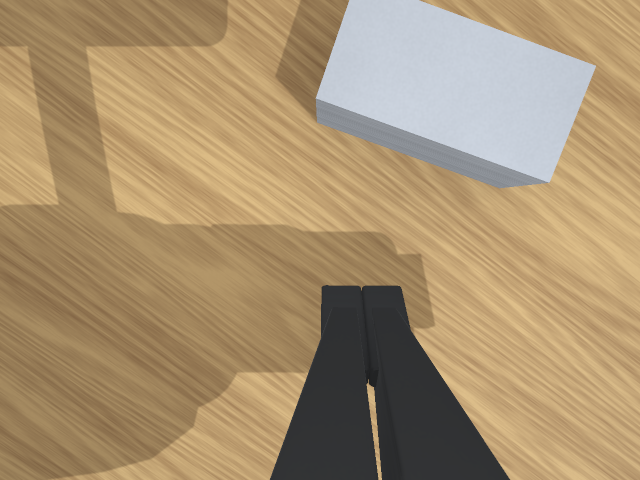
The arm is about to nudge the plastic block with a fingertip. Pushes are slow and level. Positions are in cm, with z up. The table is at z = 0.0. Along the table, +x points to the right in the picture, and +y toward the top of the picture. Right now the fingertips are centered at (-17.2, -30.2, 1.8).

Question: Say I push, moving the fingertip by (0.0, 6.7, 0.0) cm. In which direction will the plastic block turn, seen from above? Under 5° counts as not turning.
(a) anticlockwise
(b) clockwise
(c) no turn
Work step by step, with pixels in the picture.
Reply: The push goes from (360, 294) to (361, 20).
In the picture, it goes mostly up.
The center of mass is at (438, 97). Projected to the push's height, it's at (445, 91).
The push's line passes left of the center of mass.
Pushing up, left of the center of mass, turns it clockwise.
Answer: b

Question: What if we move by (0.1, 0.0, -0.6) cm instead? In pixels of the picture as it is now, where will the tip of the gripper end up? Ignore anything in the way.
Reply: (361, 288)

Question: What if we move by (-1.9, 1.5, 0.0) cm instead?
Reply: (284, 234)

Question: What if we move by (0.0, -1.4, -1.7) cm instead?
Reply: (354, 327)
